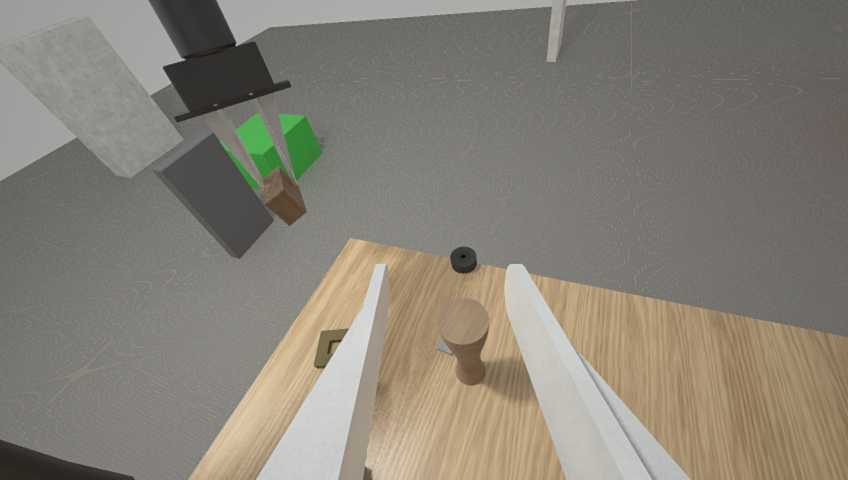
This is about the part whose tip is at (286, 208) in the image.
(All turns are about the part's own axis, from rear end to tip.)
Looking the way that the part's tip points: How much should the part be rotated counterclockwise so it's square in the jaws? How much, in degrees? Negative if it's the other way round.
+18.5

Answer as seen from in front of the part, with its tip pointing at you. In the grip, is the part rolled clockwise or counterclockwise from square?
counterclockwise
